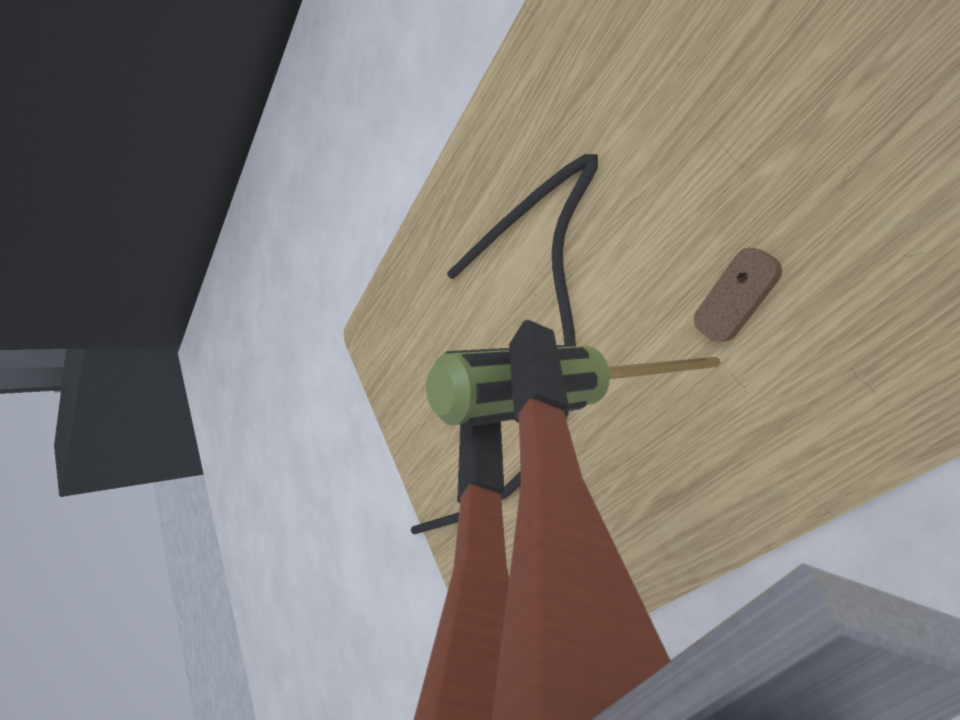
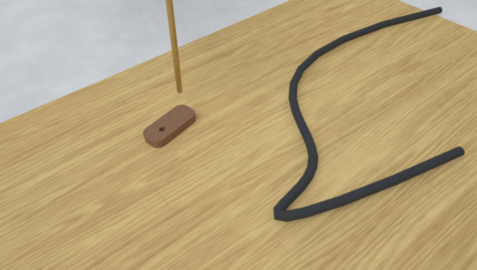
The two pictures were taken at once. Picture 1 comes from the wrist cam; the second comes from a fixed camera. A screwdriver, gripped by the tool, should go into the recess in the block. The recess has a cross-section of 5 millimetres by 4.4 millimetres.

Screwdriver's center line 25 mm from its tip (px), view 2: (176, 63)
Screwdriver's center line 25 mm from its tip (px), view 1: (682, 365)
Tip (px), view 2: (179, 92)
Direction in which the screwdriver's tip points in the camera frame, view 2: [-0.01, 0.72, 0.70]
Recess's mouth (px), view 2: (162, 129)
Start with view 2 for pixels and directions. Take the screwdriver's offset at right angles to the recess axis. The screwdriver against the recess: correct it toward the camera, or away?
toward the camera
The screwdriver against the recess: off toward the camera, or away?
away
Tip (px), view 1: (716, 361)
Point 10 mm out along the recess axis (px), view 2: (159, 118)
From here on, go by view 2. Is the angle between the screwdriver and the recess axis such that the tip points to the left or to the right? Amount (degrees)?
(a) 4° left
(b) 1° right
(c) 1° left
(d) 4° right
a
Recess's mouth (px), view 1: (742, 277)
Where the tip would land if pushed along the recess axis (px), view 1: (722, 361)
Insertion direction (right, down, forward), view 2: [0.05, 0.70, 0.71]
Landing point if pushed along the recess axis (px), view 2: (180, 97)
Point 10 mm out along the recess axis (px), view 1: (731, 276)
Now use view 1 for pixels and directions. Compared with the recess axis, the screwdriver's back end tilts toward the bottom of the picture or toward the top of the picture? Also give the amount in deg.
1° down
